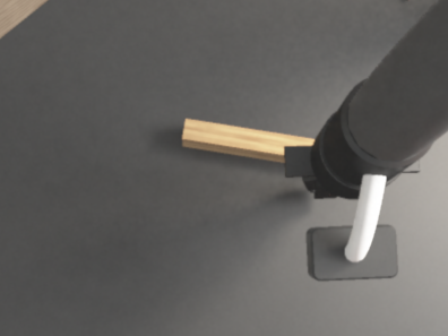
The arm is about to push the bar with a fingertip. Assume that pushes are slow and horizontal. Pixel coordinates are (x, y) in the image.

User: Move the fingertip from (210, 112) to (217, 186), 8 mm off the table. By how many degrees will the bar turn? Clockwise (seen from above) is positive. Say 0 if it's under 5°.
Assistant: -49
